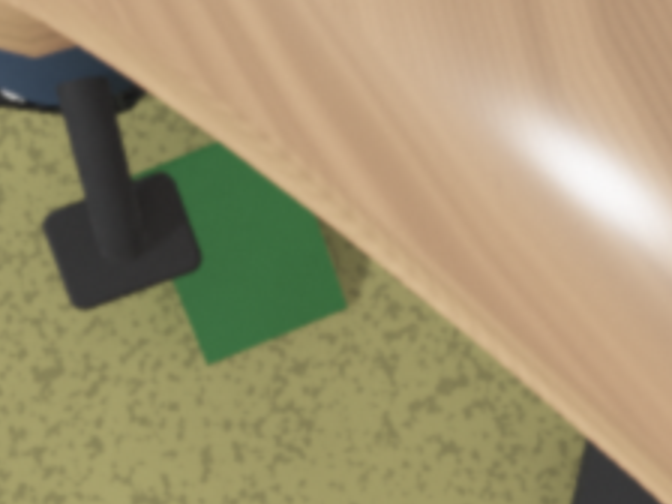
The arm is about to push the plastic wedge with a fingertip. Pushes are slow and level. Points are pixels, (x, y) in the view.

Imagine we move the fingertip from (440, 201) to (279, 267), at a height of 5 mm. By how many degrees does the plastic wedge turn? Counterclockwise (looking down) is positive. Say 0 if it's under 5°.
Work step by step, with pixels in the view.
In the view, it goes mostly left.
The center of mass is at (232, 223). Projected to the push's height, it's at (233, 228).
The push's line passes below the center of mass.
Pushing left, below the center of mass, turns it clockwise.
Answer: -23
